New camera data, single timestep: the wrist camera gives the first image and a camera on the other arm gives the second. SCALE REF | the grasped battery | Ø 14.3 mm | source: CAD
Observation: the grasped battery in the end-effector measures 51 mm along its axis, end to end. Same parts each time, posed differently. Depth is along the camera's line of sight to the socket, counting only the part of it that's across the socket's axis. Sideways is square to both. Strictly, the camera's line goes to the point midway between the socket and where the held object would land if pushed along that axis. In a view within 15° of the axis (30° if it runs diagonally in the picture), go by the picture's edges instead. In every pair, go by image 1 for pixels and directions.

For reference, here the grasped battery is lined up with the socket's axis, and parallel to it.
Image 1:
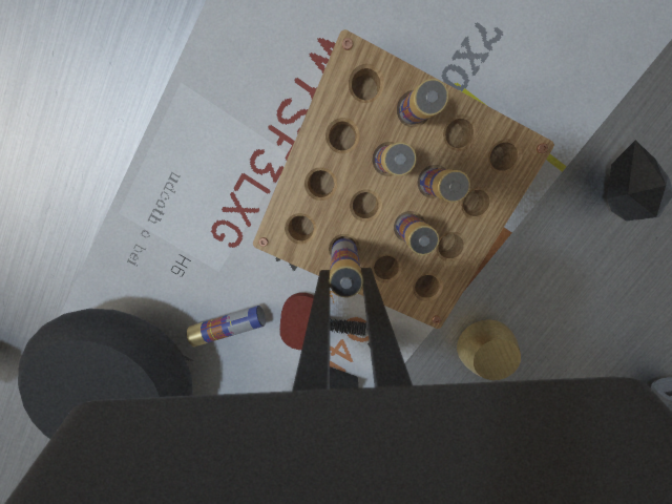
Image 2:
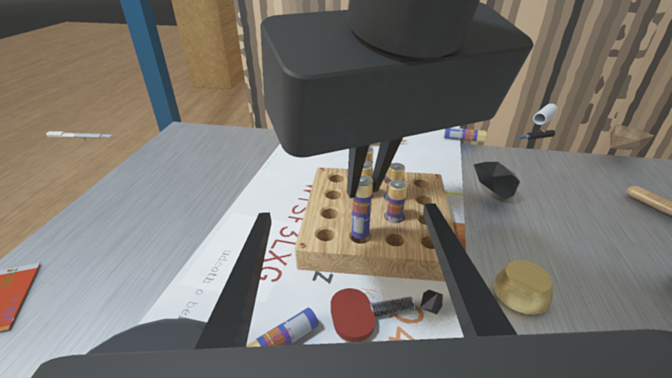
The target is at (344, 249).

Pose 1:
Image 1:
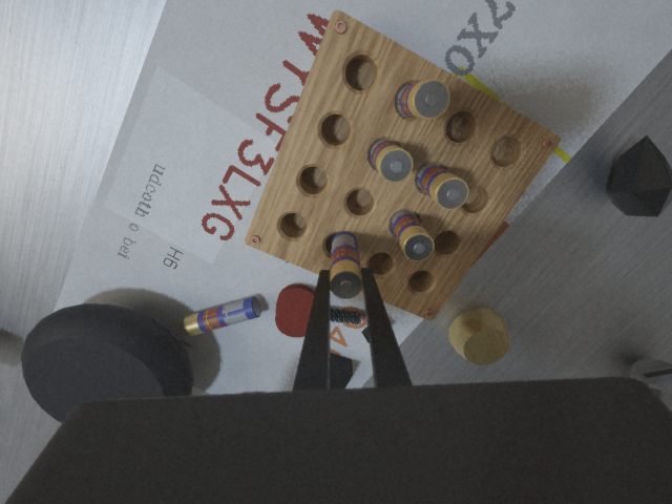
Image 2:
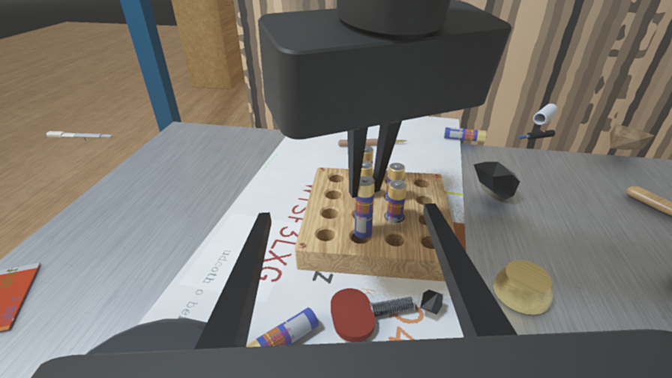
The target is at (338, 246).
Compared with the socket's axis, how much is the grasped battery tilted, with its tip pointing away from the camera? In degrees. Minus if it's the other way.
+1
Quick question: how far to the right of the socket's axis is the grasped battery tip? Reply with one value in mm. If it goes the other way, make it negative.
+3.6
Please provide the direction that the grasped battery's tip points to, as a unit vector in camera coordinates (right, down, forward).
[0.01, -0.38, 0.92]

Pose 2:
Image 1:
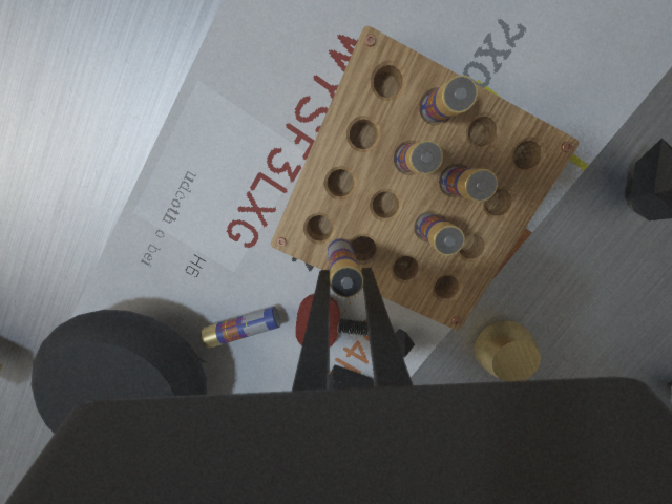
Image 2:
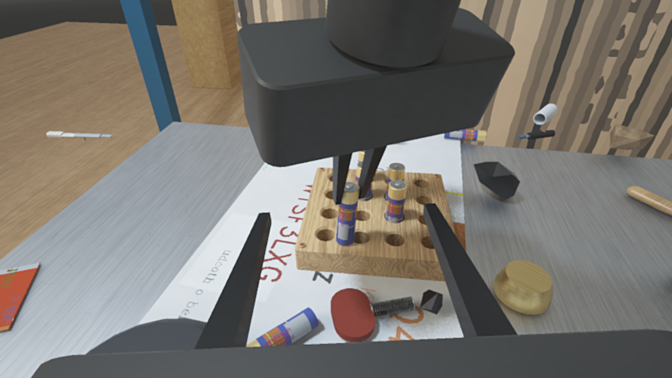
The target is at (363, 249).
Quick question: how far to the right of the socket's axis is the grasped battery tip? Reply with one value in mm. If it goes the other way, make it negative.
-13.3
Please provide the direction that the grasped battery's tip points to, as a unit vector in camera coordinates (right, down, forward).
[-0.05, -0.27, 0.96]

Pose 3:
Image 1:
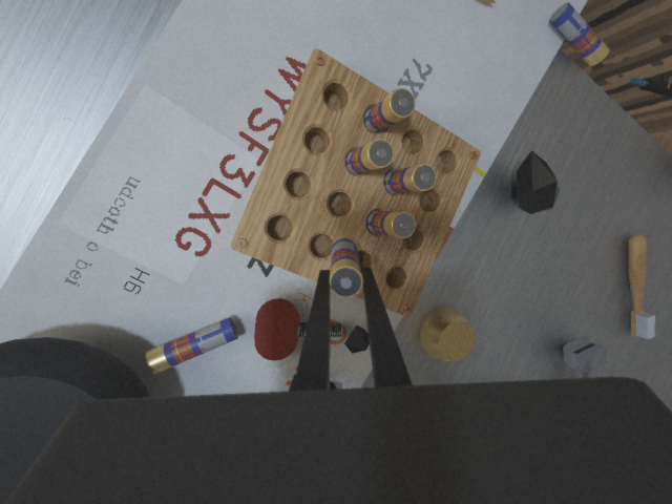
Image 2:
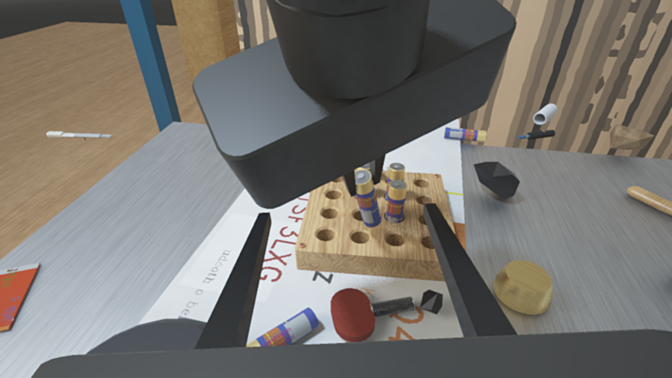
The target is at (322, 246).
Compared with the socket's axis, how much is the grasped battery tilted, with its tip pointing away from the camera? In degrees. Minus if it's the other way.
+12
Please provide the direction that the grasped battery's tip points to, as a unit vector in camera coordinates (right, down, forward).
[0.01, -0.27, 0.96]

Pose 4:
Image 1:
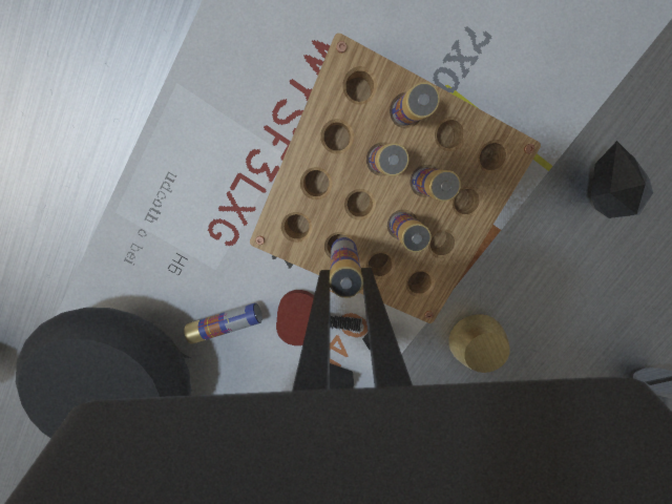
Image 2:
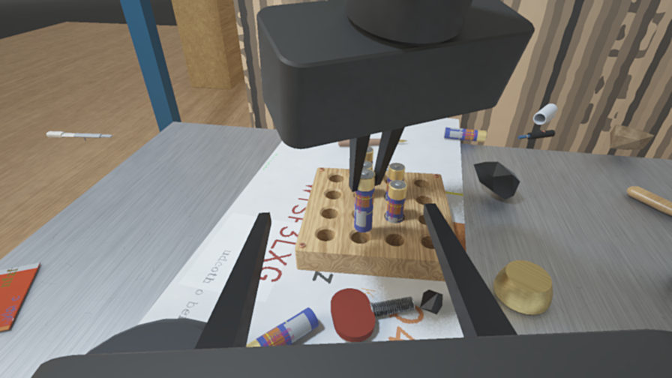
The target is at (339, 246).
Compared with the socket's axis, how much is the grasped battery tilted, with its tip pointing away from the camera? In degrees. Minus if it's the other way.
-1
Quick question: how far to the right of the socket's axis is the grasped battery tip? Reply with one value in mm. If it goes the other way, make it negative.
+2.5
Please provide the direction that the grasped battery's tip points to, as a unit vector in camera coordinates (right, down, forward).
[0.00, -0.29, 0.96]
